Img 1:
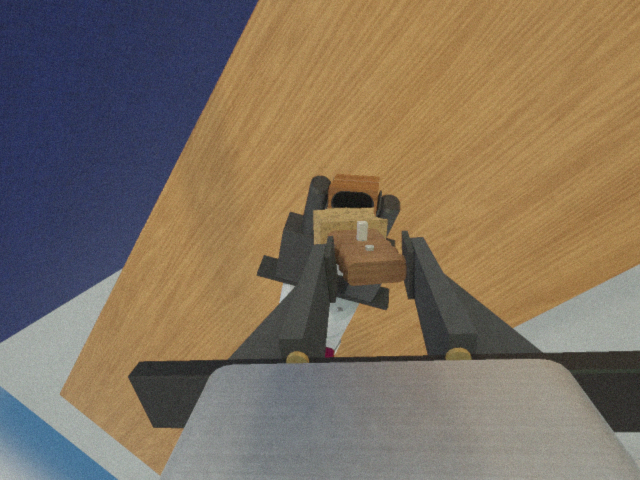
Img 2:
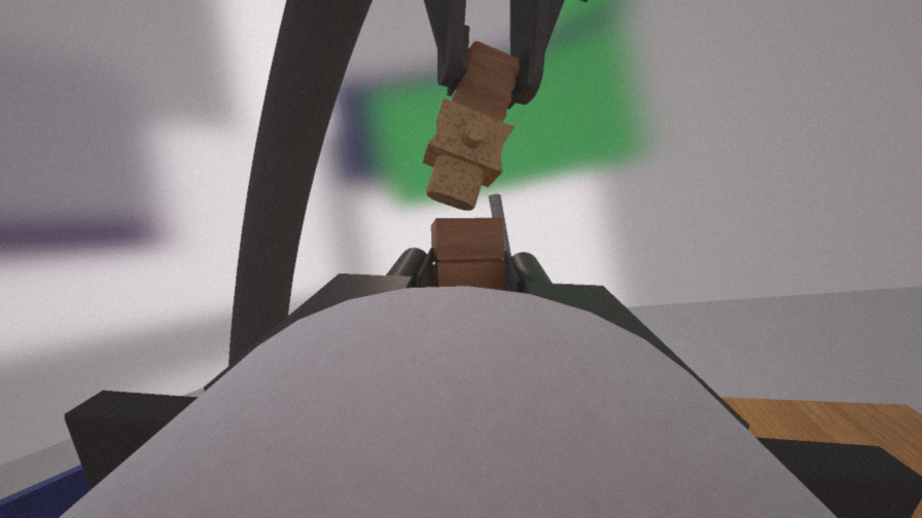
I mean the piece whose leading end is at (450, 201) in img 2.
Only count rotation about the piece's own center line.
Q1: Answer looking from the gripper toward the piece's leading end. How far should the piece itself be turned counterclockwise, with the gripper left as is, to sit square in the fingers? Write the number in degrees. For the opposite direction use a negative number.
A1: +7
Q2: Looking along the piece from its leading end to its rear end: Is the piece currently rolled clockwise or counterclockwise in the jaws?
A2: Counterclockwise
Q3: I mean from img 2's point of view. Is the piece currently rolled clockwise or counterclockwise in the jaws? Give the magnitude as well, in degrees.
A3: 7° counterclockwise
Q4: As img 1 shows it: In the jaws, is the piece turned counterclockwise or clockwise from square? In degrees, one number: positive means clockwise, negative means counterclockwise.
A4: +7
